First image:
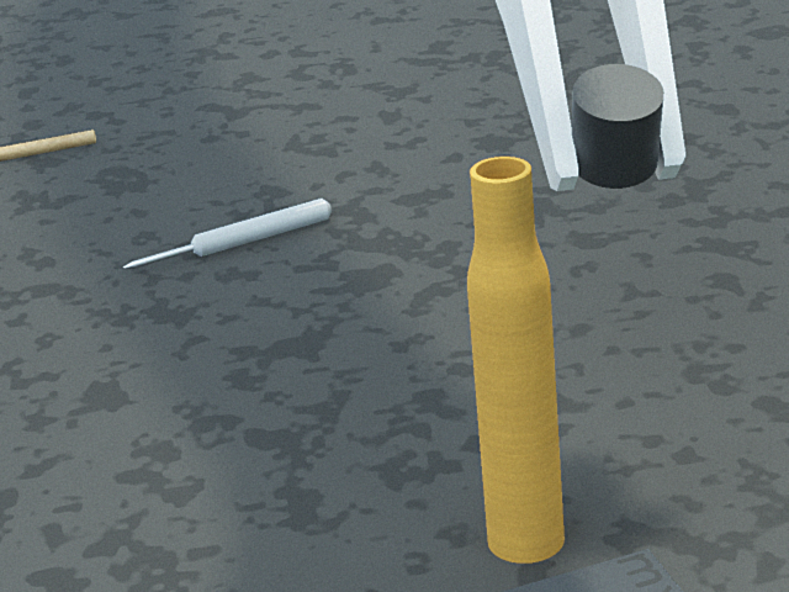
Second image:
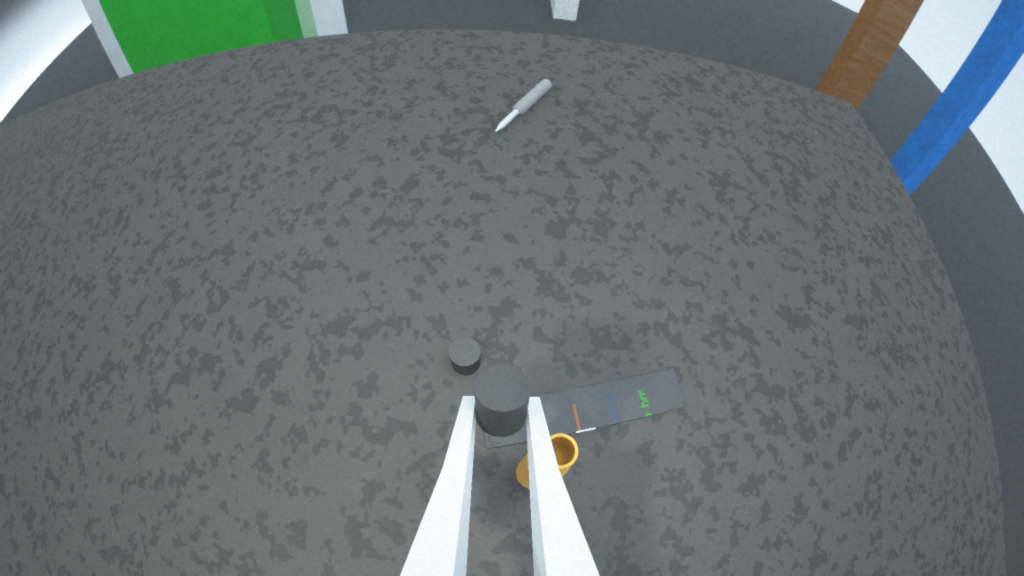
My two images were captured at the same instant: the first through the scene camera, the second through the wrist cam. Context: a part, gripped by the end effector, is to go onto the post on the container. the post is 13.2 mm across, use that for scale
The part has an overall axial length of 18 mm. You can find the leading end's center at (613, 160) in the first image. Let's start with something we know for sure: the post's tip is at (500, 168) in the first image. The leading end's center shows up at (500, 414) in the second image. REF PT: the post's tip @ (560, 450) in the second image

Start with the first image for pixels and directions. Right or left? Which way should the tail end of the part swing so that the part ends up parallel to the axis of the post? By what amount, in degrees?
4° left

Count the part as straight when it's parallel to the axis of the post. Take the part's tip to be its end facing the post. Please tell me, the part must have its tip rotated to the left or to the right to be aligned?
To the right.

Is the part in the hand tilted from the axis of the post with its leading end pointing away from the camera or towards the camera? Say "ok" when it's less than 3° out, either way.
away

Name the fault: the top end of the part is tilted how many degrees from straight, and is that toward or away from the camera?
17 degrees toward the camera

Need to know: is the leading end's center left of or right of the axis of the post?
right

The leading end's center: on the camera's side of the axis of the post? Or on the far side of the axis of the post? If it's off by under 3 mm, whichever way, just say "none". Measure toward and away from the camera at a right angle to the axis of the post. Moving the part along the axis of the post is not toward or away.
camera's side

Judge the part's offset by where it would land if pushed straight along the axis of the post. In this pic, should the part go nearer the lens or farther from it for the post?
Farther
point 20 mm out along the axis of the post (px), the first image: (494, 81)
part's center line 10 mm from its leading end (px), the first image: (616, 123)
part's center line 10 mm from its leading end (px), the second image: (501, 400)
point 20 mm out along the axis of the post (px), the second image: (571, 442)
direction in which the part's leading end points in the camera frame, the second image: [-0.05, 0.72, 0.69]
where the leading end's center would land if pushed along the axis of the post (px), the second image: (500, 417)
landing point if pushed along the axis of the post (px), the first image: (614, 177)
